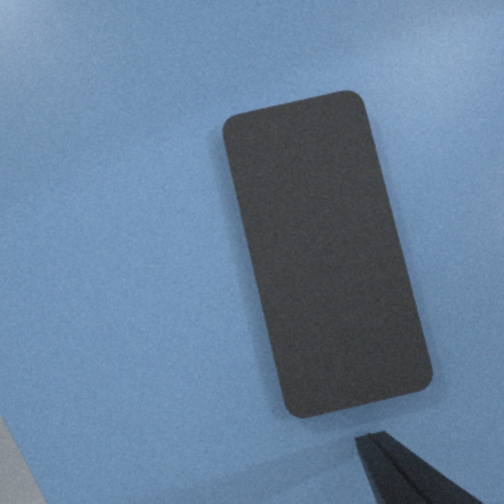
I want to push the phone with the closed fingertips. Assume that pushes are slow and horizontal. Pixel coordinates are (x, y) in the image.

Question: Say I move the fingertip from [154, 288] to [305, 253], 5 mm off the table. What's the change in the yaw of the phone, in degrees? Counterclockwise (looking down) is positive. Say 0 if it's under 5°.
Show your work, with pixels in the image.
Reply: In the image, it goes mostly right.
The center of mass is at [324, 250].
The push's line passes through the center of mass.
Pushing right, through the center of mass, slides it with almost no turn.
Answer: 0
